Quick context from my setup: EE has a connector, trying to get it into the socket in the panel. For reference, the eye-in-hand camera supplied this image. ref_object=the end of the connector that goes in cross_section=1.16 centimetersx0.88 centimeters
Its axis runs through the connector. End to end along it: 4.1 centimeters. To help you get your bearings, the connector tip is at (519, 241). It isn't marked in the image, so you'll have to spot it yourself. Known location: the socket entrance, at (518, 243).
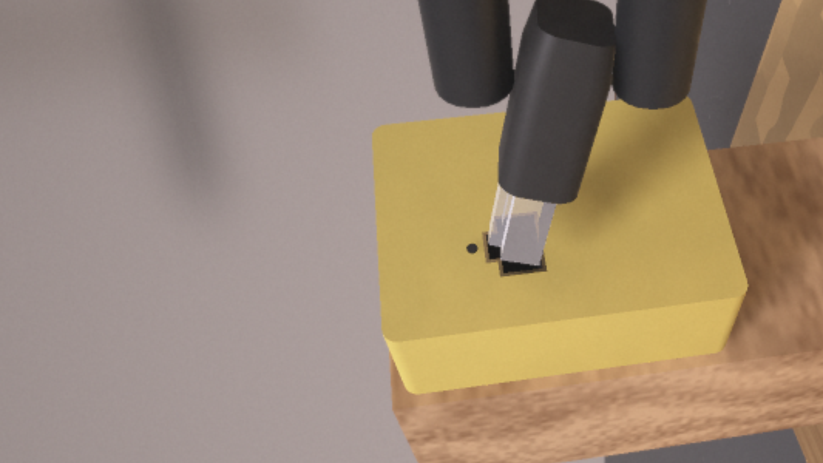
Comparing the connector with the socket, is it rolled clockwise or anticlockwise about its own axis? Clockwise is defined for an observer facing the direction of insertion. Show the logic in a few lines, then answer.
Across its tip, its midline runs from (494, 237) to (544, 245)
Matched to the socket, that would run from (495, 239) to (544, 242)
So it's rolled about 9° clockwise
Answer: Clockwise
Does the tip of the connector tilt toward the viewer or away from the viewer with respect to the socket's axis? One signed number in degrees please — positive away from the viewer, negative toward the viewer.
-13
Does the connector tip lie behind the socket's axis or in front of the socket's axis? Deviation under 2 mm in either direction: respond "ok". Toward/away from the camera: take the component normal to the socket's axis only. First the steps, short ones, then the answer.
Tip at (519, 241), socket at (518, 243)
Gap along the axis ≈ 6.2 mm
Pushed straight in, it lands at (521, 260)
Its miss has a component of 17.6 px toward the viewer
Scale that way ≈ 4.54 px/mm
Offset = 17.6 / 4.54 = 3.9 mm
Answer: In front
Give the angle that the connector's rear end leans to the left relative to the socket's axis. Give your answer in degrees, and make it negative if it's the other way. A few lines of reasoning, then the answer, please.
Tip at (519, 241)
30 mm back along its center line: (557, 90)
If it were straight, that would be at (509, 118)
The difference has a component of 51.3 px to the right
At about 6.92 px/mm, that's 51.3 / 6.92 = 7.4 mm
Its rear end leans asin(7.4 / 30) = 14° that way, so its tip points to the left
Answer: -14
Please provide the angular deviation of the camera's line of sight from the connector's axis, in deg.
50
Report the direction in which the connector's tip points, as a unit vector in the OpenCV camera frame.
[-0.24, 0.66, 0.71]
